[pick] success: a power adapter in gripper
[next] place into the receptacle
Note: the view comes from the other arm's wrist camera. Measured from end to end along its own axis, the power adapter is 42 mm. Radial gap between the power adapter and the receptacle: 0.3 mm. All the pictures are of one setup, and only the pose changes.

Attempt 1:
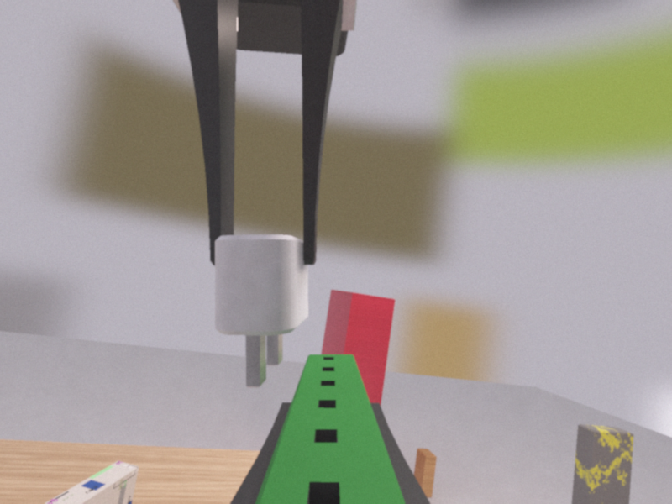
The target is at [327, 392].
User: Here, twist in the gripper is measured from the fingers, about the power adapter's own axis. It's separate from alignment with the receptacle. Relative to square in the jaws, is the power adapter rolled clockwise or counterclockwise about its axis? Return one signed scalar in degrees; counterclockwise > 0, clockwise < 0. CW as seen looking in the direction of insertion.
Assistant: -5
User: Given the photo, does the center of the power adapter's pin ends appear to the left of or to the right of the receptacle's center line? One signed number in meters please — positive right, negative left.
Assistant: -0.0186
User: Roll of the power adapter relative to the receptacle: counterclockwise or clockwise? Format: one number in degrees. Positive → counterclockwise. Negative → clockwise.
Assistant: -5
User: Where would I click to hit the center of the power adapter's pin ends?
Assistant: [266, 373]
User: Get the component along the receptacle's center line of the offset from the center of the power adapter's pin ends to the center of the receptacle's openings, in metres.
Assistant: 0.0040 m

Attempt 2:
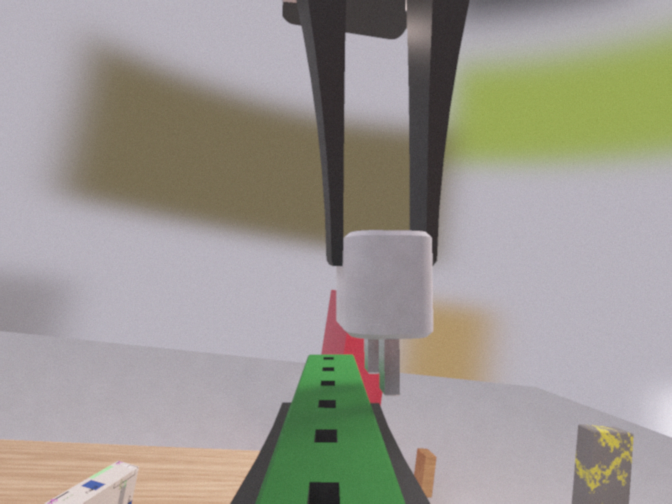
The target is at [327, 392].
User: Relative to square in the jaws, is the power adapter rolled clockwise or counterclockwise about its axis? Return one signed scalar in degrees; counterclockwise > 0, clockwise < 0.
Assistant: -1
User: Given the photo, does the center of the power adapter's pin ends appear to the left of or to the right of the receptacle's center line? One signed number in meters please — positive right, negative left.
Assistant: 0.0154
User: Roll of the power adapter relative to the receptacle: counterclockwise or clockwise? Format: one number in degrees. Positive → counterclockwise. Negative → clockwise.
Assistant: 5
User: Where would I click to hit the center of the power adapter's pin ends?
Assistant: [379, 381]
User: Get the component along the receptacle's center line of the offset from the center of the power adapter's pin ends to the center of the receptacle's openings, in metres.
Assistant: 0.0035 m

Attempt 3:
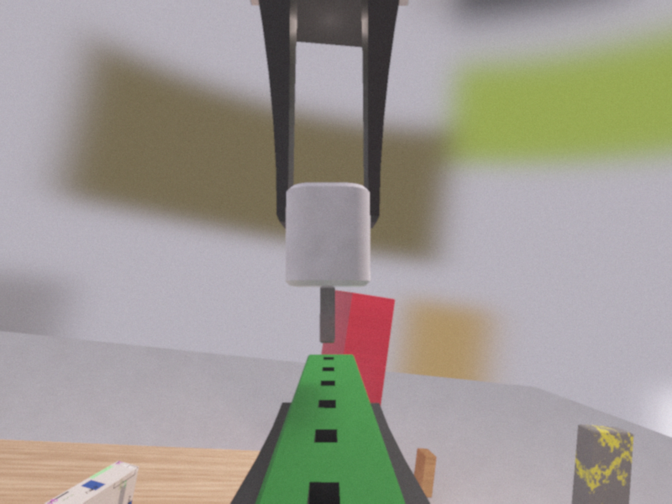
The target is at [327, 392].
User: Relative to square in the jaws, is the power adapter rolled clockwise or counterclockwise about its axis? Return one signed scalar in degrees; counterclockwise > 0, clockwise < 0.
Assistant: 0
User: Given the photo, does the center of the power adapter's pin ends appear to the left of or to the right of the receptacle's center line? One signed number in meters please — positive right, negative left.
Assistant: 0.0000
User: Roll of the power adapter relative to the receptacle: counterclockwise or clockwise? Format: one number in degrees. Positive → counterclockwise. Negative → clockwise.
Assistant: 0
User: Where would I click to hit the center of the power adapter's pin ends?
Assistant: [327, 336]
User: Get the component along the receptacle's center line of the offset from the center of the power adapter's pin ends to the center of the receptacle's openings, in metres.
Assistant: 0.0161 m

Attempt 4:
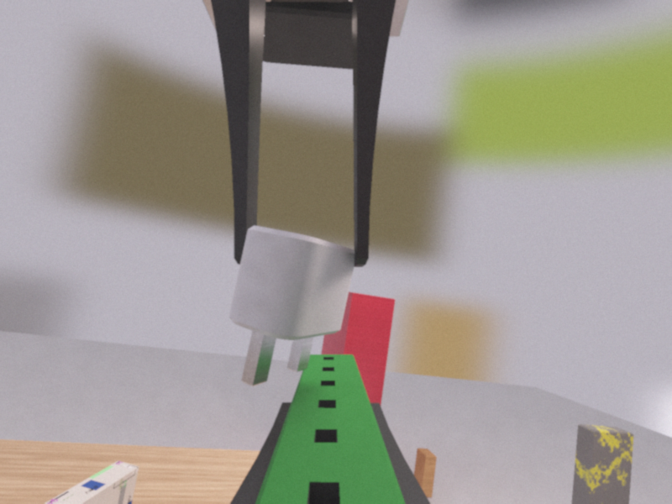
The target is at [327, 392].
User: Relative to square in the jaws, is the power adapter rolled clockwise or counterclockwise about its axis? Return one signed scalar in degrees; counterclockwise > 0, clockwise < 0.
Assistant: -28
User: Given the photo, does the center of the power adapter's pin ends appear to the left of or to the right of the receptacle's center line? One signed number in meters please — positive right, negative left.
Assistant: -0.0150
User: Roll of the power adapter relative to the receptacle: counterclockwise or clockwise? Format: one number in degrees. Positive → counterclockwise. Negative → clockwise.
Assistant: -27
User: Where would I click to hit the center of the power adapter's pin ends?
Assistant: [277, 375]
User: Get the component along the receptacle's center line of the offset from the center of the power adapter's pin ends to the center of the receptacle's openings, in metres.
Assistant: 0.0044 m

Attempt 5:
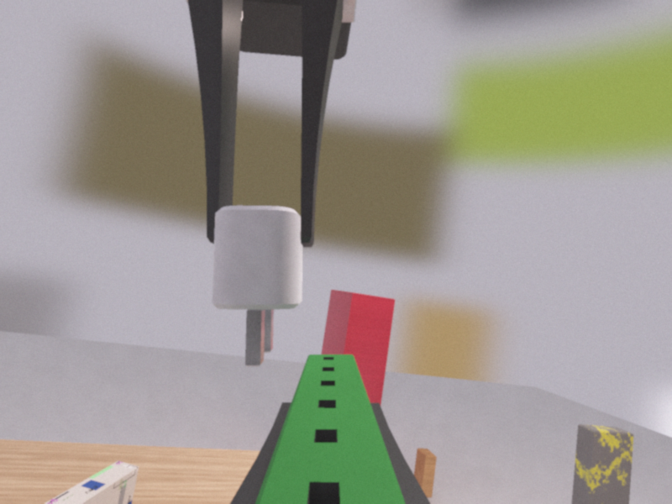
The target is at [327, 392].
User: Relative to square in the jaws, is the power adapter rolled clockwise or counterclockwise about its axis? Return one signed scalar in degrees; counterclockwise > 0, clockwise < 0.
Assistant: 2
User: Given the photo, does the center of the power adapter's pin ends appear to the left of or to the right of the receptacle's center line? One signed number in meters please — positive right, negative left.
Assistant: -0.0199
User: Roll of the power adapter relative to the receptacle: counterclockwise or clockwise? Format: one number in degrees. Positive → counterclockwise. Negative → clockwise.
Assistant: 2
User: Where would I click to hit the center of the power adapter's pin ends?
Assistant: [260, 357]
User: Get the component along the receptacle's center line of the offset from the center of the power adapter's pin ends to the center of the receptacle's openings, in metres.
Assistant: 0.0099 m

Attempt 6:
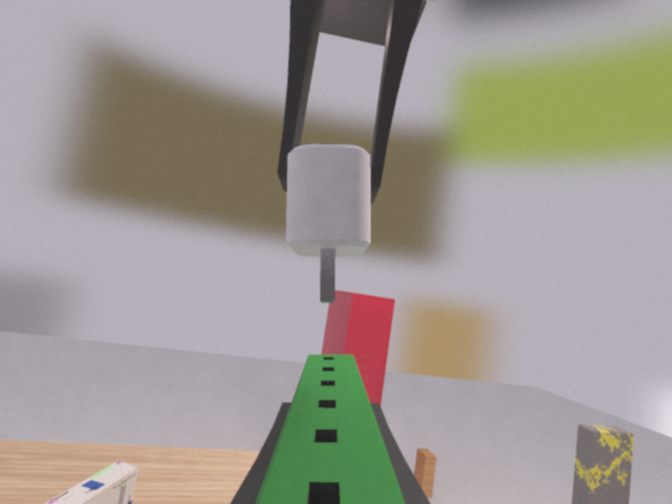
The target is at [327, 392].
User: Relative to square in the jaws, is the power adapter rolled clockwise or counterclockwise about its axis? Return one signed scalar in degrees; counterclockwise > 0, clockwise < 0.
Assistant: 0
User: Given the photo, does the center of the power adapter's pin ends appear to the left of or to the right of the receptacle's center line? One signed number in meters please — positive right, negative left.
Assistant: 0.0000
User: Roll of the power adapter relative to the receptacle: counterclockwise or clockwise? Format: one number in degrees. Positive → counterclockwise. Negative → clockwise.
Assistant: 0
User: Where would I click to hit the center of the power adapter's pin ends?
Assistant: [327, 301]
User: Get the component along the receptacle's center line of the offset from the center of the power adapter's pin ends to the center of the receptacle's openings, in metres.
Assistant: 0.0267 m

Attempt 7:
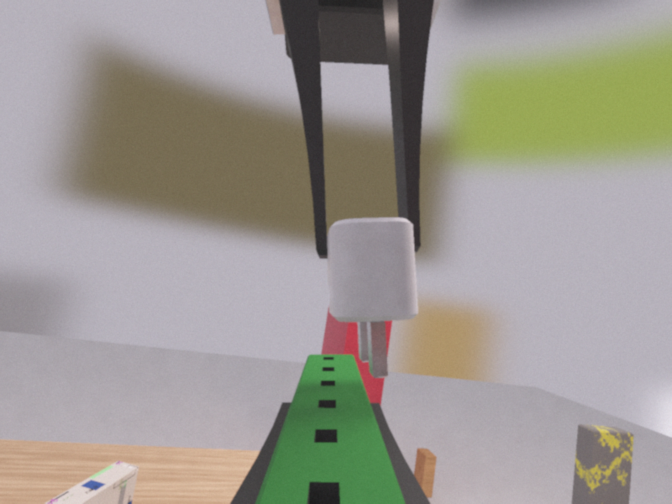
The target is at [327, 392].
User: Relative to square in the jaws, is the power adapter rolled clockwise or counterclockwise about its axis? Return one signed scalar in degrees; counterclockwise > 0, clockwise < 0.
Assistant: 3
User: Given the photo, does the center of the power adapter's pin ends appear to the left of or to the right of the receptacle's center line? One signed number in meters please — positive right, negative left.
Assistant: 0.0132
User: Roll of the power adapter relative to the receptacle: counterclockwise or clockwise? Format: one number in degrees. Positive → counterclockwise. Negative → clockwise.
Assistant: 3
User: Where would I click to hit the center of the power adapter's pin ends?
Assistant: [371, 367]
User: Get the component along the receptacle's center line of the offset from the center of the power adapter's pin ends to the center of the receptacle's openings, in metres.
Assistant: 0.0070 m

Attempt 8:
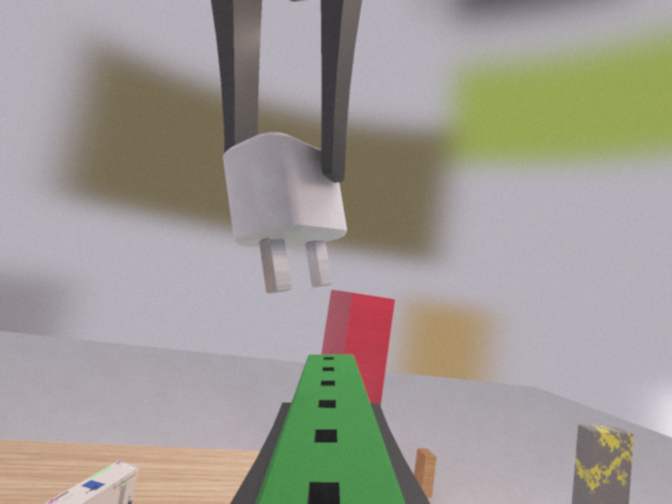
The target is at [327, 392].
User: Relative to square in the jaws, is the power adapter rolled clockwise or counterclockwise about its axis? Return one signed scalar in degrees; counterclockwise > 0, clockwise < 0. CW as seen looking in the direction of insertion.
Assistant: -16
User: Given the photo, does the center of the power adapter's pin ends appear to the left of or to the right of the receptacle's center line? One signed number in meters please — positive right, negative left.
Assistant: -0.0077
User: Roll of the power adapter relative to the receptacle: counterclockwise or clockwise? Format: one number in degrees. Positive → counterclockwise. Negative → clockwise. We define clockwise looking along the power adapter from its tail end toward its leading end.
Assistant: -32
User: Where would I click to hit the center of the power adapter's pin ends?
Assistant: [302, 289]
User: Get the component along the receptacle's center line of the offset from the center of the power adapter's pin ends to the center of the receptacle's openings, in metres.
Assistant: 0.0304 m
